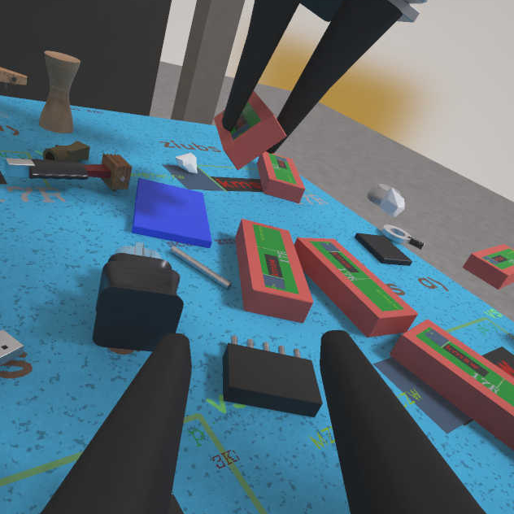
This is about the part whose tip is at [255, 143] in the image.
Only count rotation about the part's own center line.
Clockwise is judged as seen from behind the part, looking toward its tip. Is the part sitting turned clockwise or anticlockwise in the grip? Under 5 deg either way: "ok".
anticlockwise
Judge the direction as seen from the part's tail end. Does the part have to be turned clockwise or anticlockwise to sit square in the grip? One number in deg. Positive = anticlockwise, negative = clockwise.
-27
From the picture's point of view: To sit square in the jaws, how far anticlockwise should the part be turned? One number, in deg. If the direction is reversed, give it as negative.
27
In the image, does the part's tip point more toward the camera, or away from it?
toward
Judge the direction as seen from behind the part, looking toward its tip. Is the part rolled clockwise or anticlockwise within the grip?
anticlockwise
